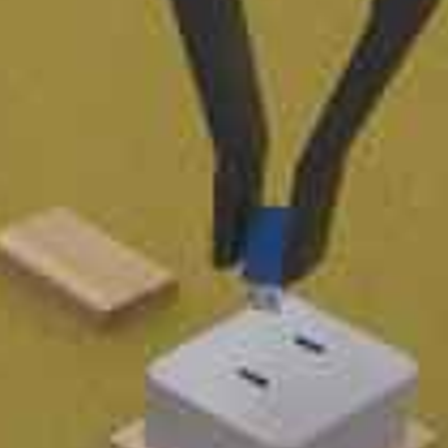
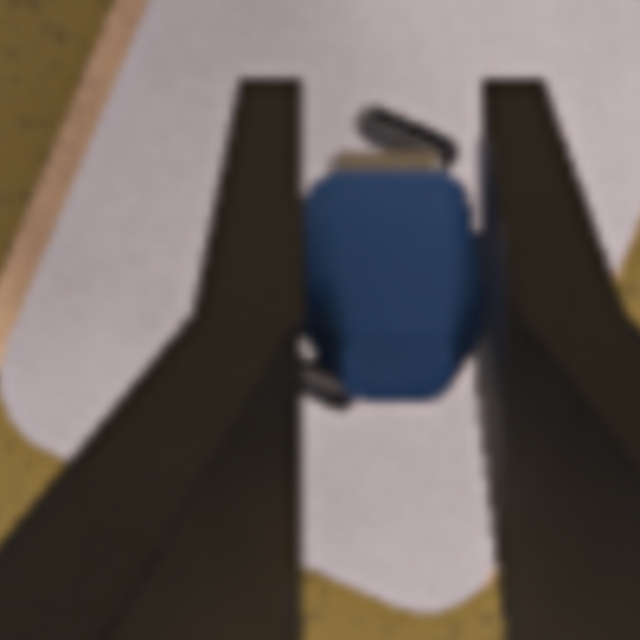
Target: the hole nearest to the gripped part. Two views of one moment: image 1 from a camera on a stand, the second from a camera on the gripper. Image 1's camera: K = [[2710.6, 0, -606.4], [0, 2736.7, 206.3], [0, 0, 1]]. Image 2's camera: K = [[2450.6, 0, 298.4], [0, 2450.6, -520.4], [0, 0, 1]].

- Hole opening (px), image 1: x=252, y=378
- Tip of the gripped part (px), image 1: x=263, y=309
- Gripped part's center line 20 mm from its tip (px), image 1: x=273, y=228
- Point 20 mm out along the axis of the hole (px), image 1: x=261, y=309
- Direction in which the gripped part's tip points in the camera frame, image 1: [-0.03, 0.96, 0.29]
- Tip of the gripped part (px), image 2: x=384, y=164
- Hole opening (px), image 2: x=406, y=138
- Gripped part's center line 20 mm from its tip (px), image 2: x=394, y=325
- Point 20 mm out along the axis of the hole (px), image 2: x=400, y=205
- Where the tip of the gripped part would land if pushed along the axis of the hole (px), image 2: x=392, y=94
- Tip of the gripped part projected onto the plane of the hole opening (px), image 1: x=253, y=387

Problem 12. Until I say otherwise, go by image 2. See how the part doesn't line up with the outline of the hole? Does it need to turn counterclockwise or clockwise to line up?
clockwise

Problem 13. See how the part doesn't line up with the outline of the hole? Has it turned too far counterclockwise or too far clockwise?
counterclockwise

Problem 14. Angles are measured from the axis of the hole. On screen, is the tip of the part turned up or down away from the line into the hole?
up

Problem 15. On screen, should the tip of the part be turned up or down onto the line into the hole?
down

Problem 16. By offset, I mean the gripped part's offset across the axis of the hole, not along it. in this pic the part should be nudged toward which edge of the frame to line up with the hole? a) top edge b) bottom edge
b

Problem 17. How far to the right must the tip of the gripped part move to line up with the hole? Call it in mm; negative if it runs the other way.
1.1

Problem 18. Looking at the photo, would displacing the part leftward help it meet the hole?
No
